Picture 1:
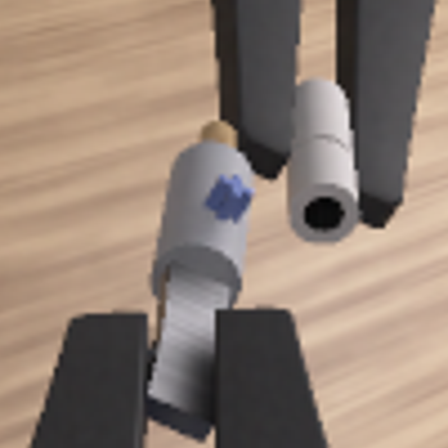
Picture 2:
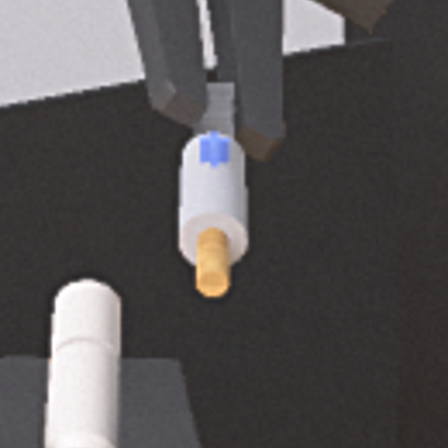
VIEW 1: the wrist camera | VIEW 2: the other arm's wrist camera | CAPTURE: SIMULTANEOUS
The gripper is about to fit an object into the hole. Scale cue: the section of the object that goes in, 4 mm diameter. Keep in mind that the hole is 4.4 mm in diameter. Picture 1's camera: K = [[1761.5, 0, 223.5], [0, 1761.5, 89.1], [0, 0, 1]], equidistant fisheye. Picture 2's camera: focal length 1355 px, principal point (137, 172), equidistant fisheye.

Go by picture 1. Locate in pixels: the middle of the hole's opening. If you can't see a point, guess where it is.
(323, 214)

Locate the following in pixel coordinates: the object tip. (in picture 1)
(217, 136)

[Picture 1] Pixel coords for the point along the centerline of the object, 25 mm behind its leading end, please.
(199, 259)

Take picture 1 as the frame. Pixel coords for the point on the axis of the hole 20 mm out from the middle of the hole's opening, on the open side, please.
(331, 314)

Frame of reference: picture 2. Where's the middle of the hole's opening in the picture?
(87, 307)

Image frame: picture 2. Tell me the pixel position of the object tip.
(212, 283)

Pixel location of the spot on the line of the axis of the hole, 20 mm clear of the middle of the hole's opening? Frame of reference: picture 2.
(92, 213)

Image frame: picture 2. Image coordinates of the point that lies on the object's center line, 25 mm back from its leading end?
(213, 175)

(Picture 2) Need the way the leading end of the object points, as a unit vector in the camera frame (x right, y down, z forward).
[-0.05, 0.52, -0.85]

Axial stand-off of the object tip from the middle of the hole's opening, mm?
0.3 mm

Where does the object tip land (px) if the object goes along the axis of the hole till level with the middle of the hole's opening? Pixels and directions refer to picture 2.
(212, 284)

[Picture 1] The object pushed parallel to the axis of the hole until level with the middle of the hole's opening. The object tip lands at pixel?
(217, 134)

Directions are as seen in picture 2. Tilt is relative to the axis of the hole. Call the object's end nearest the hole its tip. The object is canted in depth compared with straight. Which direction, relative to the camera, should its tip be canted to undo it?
Away from the camera

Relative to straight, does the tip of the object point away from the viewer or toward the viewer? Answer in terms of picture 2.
toward

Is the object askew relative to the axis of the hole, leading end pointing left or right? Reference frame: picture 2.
left

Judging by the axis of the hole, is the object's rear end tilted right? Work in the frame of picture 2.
yes

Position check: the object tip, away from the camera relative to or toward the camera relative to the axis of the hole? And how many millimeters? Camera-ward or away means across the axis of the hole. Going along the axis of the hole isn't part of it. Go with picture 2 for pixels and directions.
toward, 3.2 mm

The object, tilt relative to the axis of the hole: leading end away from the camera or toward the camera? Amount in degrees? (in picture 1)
0°
